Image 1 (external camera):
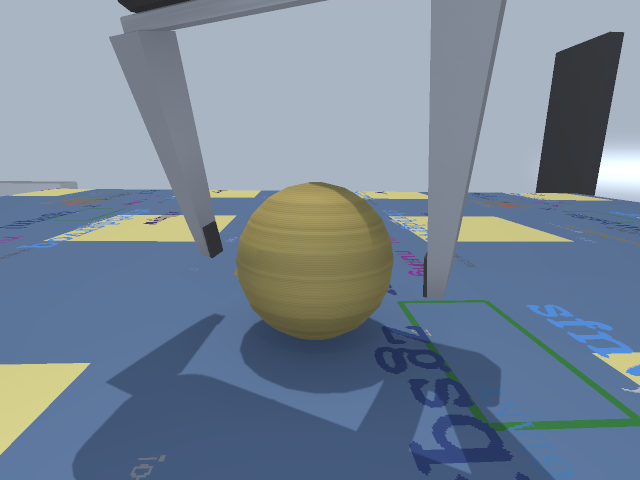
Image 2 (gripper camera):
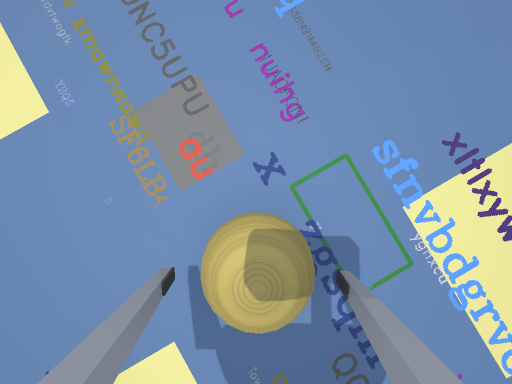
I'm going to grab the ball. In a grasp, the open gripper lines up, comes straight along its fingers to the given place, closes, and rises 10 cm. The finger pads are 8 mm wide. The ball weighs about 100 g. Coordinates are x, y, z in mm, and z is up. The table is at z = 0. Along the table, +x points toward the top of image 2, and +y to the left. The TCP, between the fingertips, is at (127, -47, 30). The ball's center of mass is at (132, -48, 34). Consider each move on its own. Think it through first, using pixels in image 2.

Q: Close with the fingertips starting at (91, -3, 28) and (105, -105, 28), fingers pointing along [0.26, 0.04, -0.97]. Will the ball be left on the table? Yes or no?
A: Open fingertips: (186, 329) and (344, 306)
Their height above the table: 28 mm
Way in: clear.
The fingers overlap it by 13 mm from their tips.
They only catch its edge, so the first finger pushes it aside.
Answer: Yes

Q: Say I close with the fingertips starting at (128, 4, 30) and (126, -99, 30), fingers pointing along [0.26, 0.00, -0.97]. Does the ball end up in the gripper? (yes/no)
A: Open fingertips: (175, 272) and (336, 275)
Their height above the table: 30 mm
Way in: clear.
The fingers overlap it by 37 mm from their tips.
Width at the pads: 68 mm
Once gripped, the pads press on it about 10° from head-on.
Weight: about 100 g
Center of mass: (257, 267)
The pads can hold that.
Answer: yes
